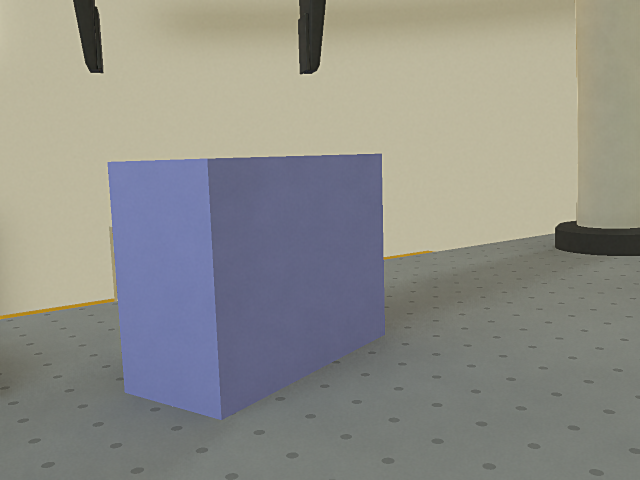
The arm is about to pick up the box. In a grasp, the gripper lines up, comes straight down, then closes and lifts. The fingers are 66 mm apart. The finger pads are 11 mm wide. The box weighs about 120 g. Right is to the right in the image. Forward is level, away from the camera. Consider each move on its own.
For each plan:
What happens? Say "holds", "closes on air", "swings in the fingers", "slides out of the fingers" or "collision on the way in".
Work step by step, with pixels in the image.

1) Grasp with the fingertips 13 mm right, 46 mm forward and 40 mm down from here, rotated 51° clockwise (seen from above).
Open fingertips: (207, 184) and (328, 184)
Their height above the table: 75 mm
Way in: clear.
The fingers overlap it by 11 mm from their tips.
Width at the pads: 49 mm
Once gripped, the pads press on it head-on.
Weight: about 120 g
Center of mass: (266, 260), 2 mm horizontally from the middle of where it's gripped
The pads can hold that.
Answer: holds

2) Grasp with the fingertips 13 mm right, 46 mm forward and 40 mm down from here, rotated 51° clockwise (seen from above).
Open fingertips: (207, 185) and (329, 185)
Their height above the table: 75 mm
Way in: clear.
The fingers overlap it by 12 mm from their tips.
Width at the pads: 49 mm
Once gripped, the pads press on it head-on.
Weight: about 120 g
Center of mass: (266, 260), 2 mm horizontally from the middle of where it's gripped
The pads can hold that.
Answer: holds

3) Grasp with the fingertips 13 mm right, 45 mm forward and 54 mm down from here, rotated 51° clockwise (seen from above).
Open fingertips: (208, 215) and (330, 220)
Their height above the table: 61 mm
Way in: clear.
The fingers overlap it by 25 mm from their tips.
Width at the pads: 49 mm
Once gripped, the pads press on it head-on.
Weight: about 120 g
Center of mass: (266, 260), 1 mm horizontally from the middle of where it's gripped
The pads can hold that.
Answer: holds

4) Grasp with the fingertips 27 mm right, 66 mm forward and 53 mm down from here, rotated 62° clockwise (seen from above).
Open fingertips: (255, 208) and (353, 214)
Their height above the table: 62 mm
Way in: clear.
The fingers overlap it by 25 mm from their tips.
Width at the pads: 52 mm
Once gripped, the pads press on it about 10° from head-on.
Weight: about 120 g
Center of mass: (266, 260), 25 mm horizontally from the middle of where it's gripped
The pads can hold that.
Answer: holds

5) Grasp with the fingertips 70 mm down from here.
Open fingertips: (119, 286) and (309, 270)
Their height above the table: 45 mm
Way in: clear.
The fingers overlap it by 41 mm from their tips.
They meet a corner or a slope.
That's too steep for friction to hold.
Answer: slides out of the fingers
